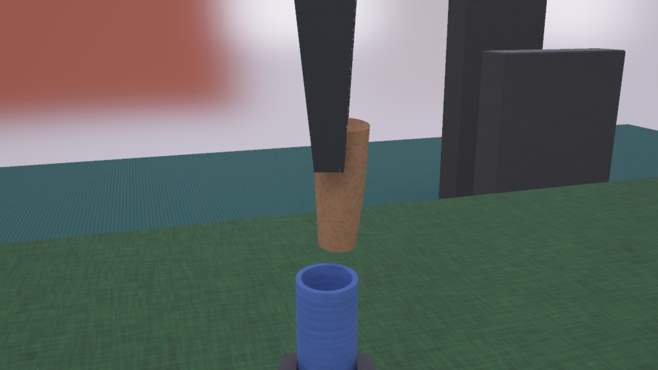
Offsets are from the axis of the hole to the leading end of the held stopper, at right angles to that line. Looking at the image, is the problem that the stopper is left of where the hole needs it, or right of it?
It's right of it.
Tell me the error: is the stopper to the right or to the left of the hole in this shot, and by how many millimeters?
To the right, 2.4 millimeters
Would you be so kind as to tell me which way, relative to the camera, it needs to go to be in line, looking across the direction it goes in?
Toward the camera
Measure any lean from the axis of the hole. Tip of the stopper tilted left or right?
Left
